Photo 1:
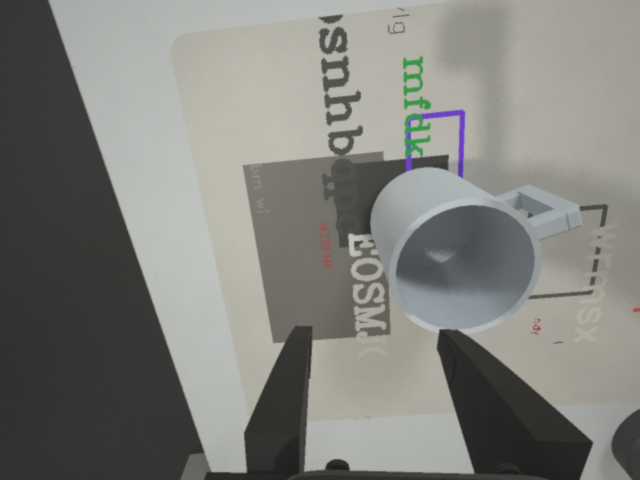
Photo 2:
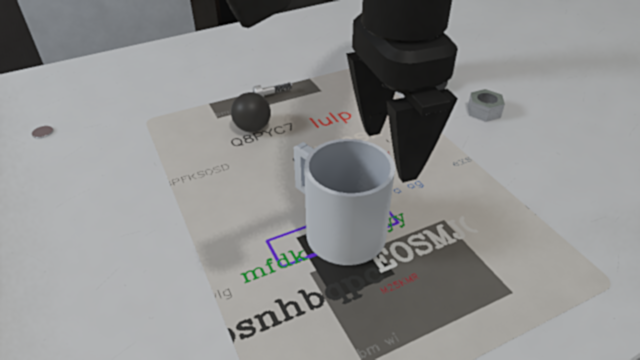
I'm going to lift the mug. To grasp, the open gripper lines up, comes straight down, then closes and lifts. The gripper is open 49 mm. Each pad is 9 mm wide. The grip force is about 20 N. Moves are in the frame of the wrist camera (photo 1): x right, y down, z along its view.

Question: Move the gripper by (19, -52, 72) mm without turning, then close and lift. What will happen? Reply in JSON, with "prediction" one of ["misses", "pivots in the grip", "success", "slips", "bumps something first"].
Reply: {"prediction": "success"}
